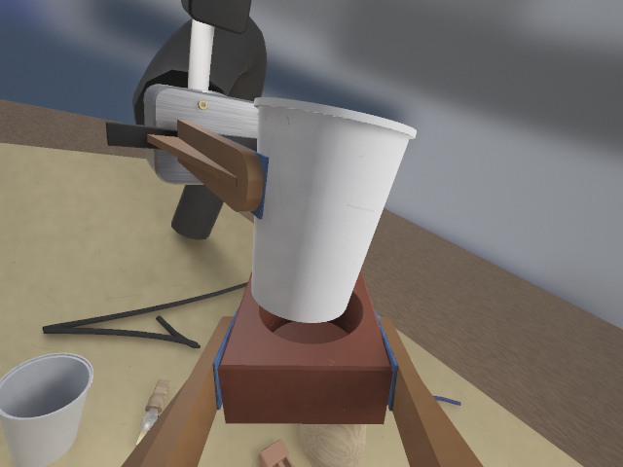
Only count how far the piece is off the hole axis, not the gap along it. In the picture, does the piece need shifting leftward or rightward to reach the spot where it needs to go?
It needs shifting rightward.

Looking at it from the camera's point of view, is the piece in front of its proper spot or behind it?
front

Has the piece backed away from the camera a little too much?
No

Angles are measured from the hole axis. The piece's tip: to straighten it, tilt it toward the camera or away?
Away, by 6°.

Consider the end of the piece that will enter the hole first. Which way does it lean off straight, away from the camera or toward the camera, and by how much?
Toward the camera, 6°

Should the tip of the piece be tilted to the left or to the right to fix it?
The tip should be tilted to the right.

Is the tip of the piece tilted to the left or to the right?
The tip is tilted to the left.

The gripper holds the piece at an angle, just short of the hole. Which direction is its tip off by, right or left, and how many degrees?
Left, 10 degrees
